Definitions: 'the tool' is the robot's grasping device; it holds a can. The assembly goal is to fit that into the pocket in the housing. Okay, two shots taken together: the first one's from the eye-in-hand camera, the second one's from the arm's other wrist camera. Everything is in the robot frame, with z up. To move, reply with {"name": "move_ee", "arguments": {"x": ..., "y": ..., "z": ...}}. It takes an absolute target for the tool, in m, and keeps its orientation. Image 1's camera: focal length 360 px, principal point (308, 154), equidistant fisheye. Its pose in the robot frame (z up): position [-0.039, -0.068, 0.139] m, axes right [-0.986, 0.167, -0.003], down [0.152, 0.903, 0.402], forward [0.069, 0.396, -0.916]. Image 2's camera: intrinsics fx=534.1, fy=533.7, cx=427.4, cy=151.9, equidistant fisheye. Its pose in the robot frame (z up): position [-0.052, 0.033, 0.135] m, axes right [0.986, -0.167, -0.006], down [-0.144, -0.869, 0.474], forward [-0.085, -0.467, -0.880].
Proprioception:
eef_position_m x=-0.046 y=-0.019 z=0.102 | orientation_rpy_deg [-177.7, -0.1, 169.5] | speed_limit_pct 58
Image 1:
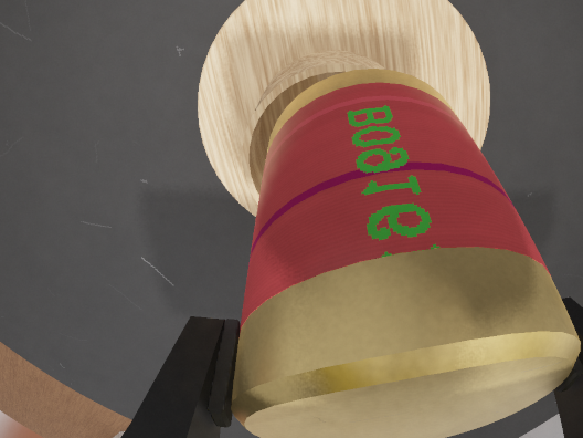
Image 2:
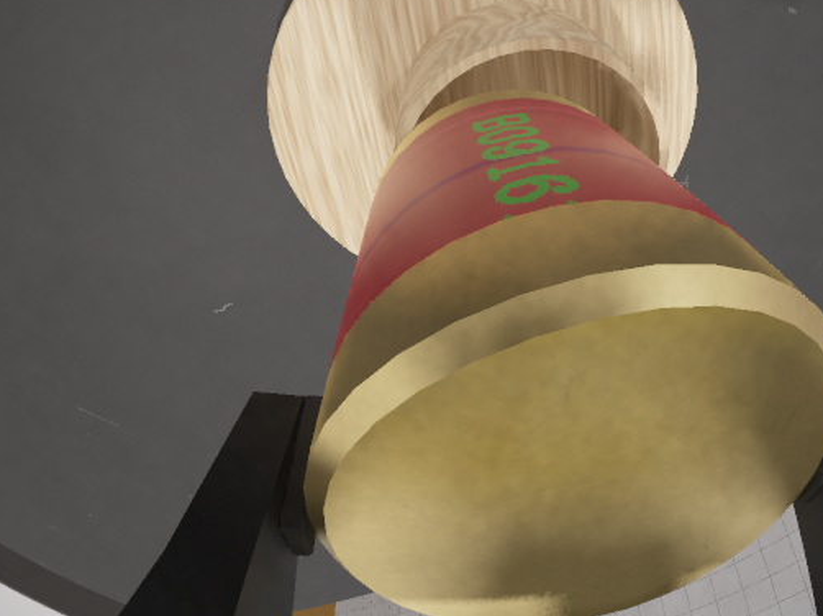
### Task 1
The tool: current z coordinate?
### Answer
0.102 m
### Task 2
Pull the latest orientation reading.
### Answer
[-177.7, -0.1, 169.5]
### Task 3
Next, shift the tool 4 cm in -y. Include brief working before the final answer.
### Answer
Now at x=-0.046 y=-0.019 z=0.102
Move by x=0.000 y=-0.040 z=0.000
x: -0.046 + 0.000 = -0.046
y: -0.019 - 0.040 = -0.059
z: 0.102 + 0.000 = 0.102
Final answer: {"name": "move_ee", "arguments": {"x": -0.046, "y": -0.059, "z": 0.102}}
